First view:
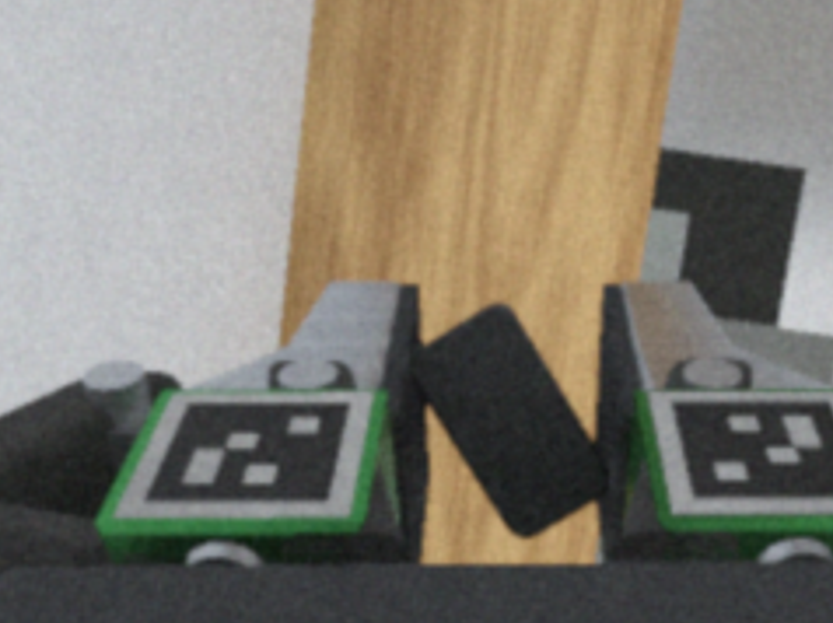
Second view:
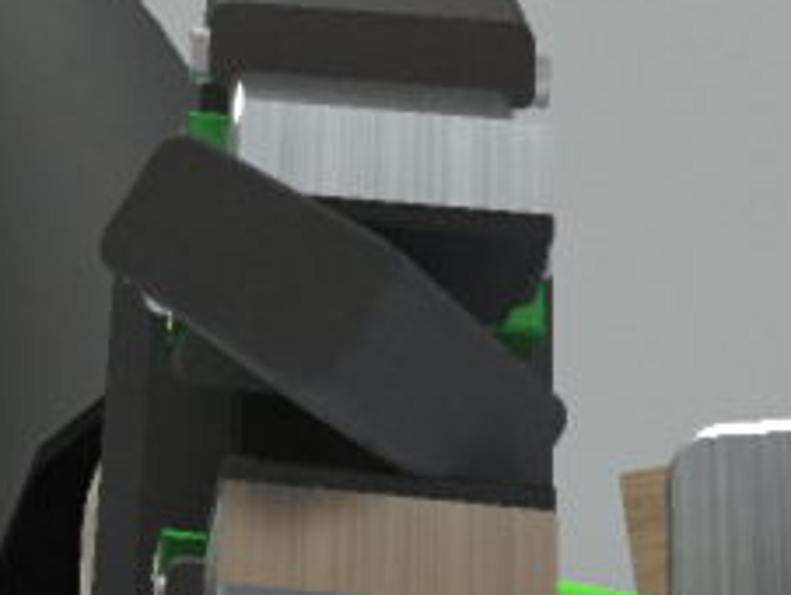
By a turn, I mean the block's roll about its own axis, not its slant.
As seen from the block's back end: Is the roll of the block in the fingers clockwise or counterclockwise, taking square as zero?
Counterclockwise
